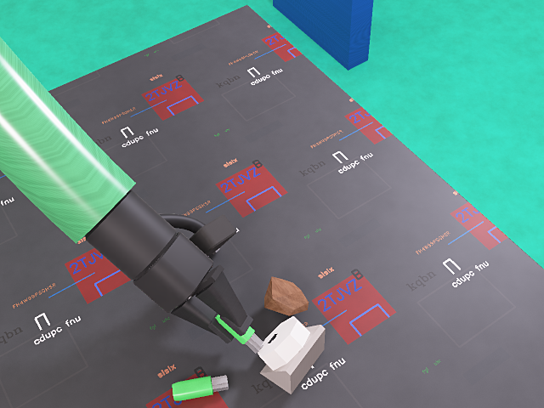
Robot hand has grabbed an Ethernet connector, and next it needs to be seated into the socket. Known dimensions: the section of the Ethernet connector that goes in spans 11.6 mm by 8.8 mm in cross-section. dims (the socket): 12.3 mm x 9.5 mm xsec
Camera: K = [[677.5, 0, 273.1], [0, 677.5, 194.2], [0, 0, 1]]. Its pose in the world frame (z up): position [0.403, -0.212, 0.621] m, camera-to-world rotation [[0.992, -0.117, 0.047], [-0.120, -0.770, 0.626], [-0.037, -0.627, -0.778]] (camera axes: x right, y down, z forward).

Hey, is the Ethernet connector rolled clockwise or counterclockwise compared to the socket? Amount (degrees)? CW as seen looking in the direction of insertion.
Hard to tell from this view: somewhere between 18° clockwise and 21° counterclockwise. A closer look or another angle would help.
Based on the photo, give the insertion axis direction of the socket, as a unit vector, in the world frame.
[0.60, -0.56, -0.57]
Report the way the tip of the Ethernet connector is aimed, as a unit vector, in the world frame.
[0.65, -0.61, -0.46]
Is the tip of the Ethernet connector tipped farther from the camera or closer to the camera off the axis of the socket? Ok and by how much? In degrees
Closer, 7°
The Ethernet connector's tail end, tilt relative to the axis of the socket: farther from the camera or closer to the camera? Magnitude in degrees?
Farther, 7°
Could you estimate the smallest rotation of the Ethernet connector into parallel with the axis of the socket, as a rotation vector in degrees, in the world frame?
[5, 6, 0]
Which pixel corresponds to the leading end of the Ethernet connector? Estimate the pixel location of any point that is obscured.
(260, 348)
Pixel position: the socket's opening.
(272, 338)
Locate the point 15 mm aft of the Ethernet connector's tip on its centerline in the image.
(249, 337)
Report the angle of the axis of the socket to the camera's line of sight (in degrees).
74°
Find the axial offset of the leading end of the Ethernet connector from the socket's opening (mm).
1 mm
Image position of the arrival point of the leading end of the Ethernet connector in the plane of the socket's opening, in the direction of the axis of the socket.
(261, 348)
